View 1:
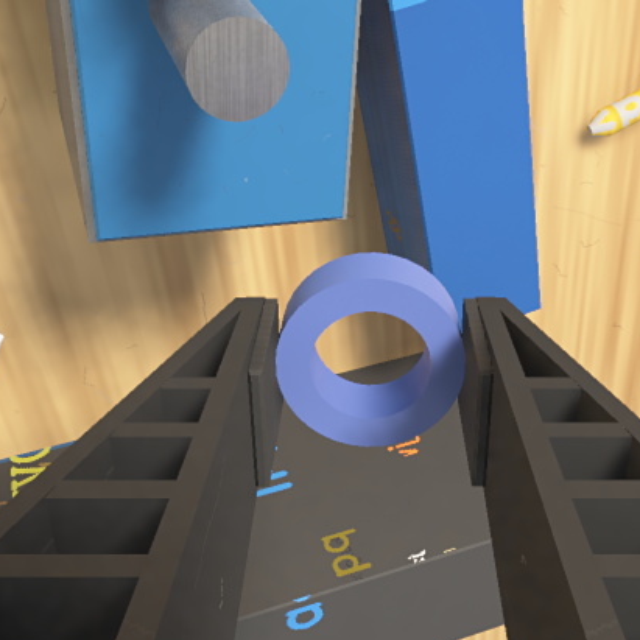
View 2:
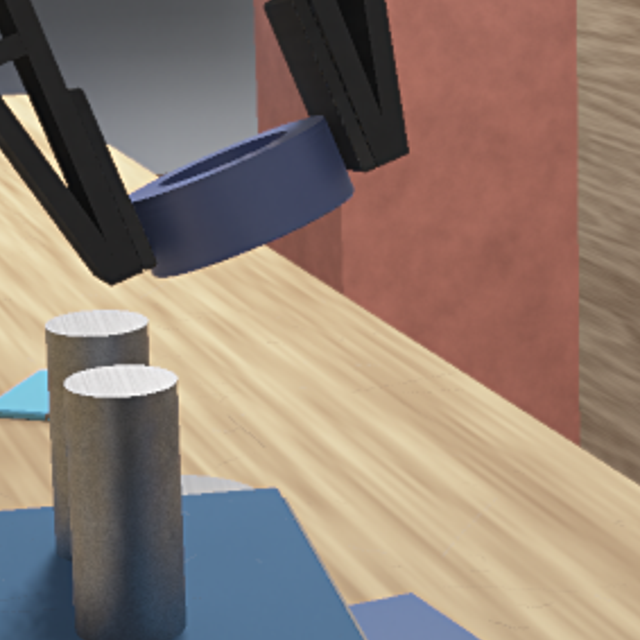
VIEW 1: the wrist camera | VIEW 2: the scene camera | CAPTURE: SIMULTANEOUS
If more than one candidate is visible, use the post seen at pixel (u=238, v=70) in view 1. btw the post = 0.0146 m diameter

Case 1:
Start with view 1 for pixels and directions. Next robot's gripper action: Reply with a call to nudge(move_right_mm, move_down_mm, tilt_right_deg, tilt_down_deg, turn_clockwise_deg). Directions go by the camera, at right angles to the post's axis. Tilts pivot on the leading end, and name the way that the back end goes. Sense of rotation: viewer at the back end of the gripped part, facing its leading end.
nudge(-10.5, -30.6, 19, 9, 0)
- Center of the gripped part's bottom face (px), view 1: [370, 335]
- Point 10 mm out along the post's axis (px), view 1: [256, 96]
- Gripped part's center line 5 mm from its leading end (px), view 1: [370, 351]
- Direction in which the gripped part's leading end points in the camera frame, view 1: [0.00, -0.48, 0.88]
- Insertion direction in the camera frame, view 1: [-0.33, -0.58, 0.74]
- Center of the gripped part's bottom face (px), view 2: [254, 234]
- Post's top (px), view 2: [120, 380]
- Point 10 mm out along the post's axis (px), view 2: [117, 304]
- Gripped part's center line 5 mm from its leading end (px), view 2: [237, 193]
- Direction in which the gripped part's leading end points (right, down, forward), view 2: [0.39, 0.92, 0.07]
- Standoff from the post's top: 24.6 mm
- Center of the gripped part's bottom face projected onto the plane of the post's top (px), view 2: [260, 441]
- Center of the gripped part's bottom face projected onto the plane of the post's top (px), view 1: [319, 251]
